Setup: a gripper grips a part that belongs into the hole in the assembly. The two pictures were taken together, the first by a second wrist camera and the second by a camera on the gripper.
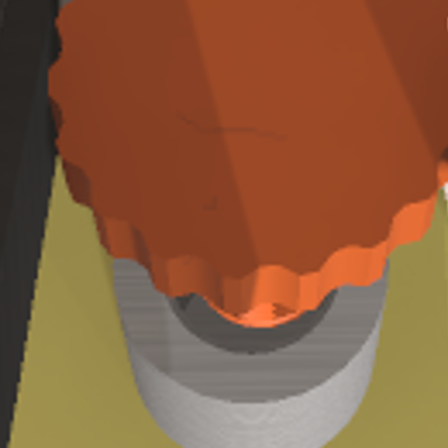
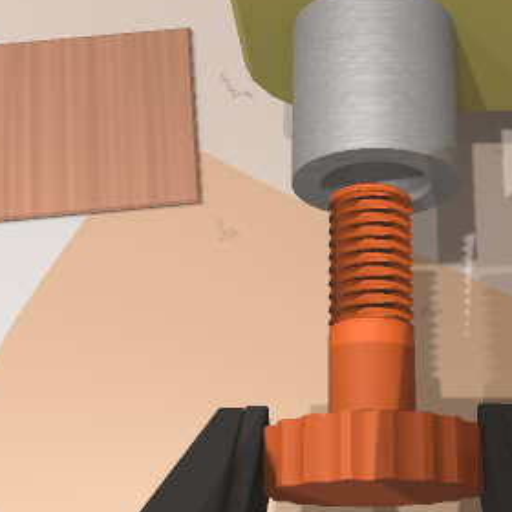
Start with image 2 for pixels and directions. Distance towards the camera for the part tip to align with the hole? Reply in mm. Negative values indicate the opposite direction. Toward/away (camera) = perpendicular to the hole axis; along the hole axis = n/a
-0.4
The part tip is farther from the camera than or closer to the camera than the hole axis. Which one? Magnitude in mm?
0.4 mm closer
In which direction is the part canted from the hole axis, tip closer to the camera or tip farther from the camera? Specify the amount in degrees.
0°
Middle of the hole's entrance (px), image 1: [250, 263]
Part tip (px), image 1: [260, 261]
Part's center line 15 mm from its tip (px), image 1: [259, 169]
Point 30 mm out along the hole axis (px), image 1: [247, 56]
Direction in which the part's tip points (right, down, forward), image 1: [0.00, 0.52, 0.86]
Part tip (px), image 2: [370, 198]
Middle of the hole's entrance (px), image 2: [375, 185]
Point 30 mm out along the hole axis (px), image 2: [379, 504]
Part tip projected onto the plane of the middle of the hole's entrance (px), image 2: [369, 183]
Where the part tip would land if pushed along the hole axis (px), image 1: [260, 269]
